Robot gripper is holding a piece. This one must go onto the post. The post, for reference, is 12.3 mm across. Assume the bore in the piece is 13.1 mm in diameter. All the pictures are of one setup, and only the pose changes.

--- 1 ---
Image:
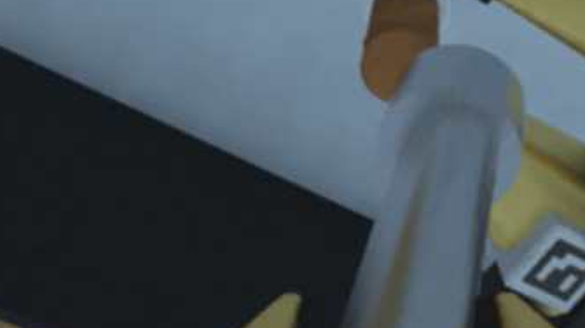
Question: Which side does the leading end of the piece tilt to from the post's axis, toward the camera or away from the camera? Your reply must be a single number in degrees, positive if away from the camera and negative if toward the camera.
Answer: -3

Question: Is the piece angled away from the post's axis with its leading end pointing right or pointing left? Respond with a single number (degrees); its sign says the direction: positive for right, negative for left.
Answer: 7

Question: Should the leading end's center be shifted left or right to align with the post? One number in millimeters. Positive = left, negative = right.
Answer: 9

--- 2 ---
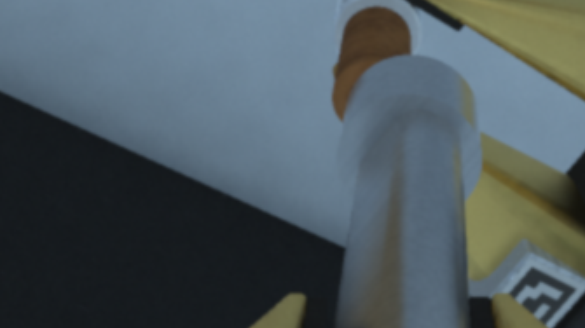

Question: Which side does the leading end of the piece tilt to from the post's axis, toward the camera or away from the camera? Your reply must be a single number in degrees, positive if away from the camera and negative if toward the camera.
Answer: -2

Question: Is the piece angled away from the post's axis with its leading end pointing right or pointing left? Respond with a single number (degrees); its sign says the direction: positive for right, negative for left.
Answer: 2

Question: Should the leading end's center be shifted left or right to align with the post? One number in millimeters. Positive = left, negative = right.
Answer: 6

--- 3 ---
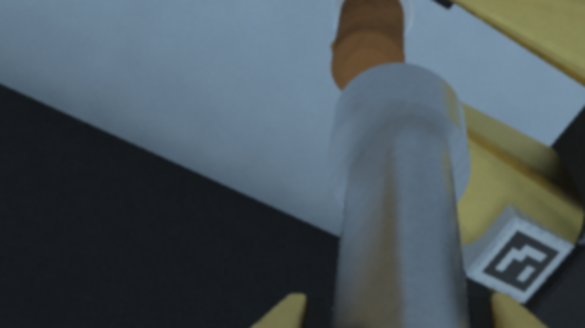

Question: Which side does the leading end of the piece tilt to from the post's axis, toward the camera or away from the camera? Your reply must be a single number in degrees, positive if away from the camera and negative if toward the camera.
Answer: 0

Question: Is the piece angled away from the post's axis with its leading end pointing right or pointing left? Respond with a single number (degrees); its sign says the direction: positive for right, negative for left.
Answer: 0

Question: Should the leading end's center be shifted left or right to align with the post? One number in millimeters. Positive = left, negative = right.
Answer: 5

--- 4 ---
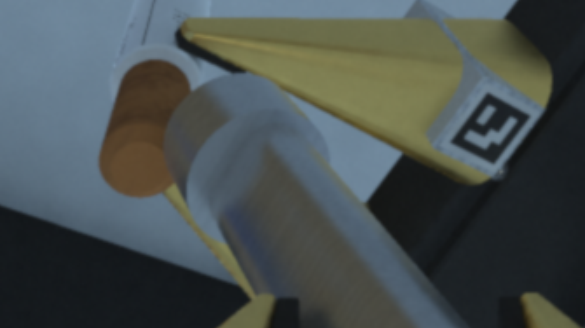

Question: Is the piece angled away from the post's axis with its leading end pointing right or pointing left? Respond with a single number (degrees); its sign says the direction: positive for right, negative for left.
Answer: -17

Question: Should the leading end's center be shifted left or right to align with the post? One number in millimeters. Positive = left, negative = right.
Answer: 13

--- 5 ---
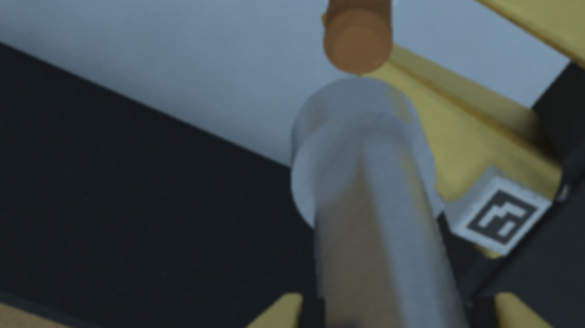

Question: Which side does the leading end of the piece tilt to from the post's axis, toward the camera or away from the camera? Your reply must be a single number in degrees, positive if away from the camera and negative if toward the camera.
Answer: 6

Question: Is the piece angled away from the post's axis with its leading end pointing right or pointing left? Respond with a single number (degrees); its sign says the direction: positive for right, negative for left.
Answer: -5

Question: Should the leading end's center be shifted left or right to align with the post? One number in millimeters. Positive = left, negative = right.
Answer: 1

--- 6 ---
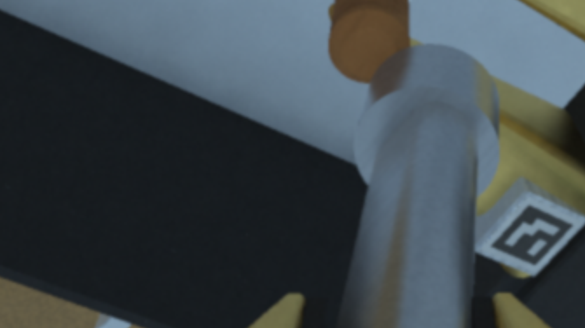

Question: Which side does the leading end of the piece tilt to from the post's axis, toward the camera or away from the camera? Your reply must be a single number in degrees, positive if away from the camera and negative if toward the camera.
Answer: 1

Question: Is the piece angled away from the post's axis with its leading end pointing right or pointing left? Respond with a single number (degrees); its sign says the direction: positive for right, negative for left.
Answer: 6

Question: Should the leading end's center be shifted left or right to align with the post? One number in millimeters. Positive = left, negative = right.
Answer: 9

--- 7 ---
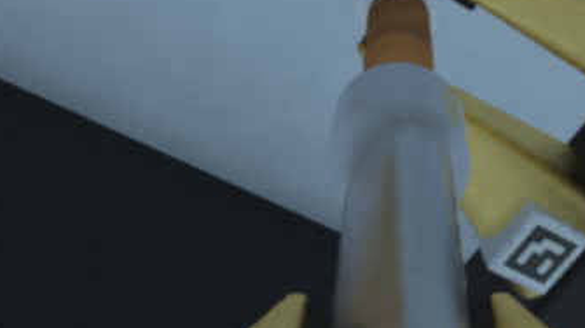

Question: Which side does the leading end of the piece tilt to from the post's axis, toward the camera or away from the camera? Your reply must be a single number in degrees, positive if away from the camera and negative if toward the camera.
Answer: 0

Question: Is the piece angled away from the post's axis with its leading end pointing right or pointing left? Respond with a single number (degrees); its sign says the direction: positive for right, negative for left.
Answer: 0

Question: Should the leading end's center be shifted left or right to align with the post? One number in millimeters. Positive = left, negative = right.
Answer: 0

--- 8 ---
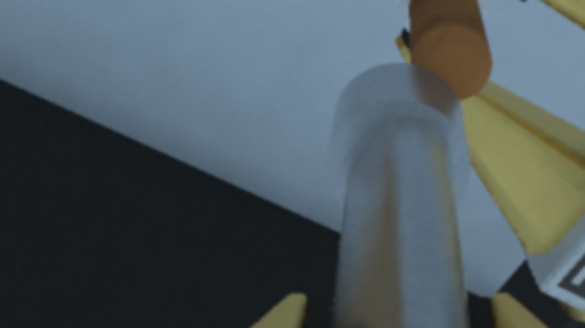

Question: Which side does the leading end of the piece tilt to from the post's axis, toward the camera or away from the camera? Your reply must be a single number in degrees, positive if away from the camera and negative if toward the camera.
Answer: 0

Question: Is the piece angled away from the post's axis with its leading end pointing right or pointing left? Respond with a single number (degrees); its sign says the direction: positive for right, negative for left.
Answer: 0

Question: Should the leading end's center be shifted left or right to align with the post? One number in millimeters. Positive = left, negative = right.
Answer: -9
